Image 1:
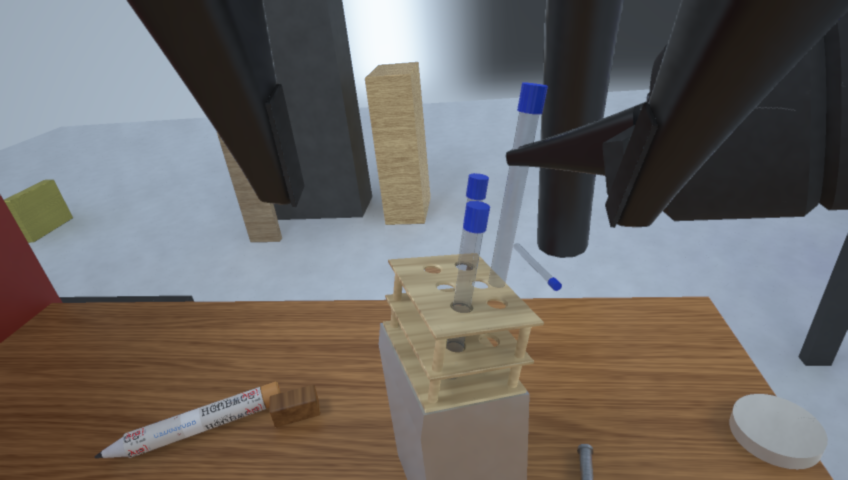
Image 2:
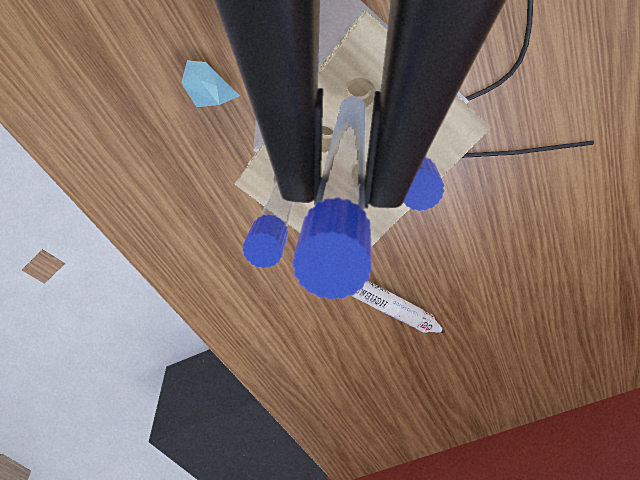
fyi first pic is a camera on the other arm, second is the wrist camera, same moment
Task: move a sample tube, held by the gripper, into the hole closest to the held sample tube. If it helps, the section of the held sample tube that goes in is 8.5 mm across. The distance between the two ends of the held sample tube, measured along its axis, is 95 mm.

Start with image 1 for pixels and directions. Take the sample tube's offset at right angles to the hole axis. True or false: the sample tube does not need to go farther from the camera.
True
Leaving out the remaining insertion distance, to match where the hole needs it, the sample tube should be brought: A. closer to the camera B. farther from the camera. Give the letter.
A
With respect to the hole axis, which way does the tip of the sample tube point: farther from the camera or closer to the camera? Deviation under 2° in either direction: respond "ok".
ok
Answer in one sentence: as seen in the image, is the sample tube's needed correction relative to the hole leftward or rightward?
Its needed correction is rightward.
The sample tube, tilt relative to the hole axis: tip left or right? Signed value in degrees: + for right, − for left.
0
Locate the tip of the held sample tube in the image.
[496, 284]
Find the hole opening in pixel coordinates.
[496, 302]
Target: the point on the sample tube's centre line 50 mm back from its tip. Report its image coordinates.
[515, 187]
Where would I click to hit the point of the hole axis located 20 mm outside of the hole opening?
[503, 267]
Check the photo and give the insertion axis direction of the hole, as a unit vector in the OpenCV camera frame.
[-0.11, 0.89, 0.44]
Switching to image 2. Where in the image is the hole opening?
[359, 96]
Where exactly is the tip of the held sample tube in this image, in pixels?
[352, 109]
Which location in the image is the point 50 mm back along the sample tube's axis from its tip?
[345, 160]
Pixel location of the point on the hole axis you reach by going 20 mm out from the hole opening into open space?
[359, 108]
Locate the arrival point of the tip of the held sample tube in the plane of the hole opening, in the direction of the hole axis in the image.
[353, 103]
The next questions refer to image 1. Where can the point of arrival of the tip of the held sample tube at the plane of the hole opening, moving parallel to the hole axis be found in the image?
[493, 299]
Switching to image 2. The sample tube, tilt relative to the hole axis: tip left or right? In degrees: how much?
right, 1°
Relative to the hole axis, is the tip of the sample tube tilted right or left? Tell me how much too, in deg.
right, 1°
